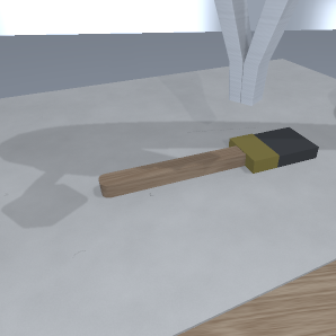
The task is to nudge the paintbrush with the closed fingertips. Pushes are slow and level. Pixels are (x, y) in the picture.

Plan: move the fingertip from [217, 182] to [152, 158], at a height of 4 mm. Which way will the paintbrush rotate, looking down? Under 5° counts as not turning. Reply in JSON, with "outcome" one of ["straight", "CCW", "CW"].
{"outcome": "CW"}
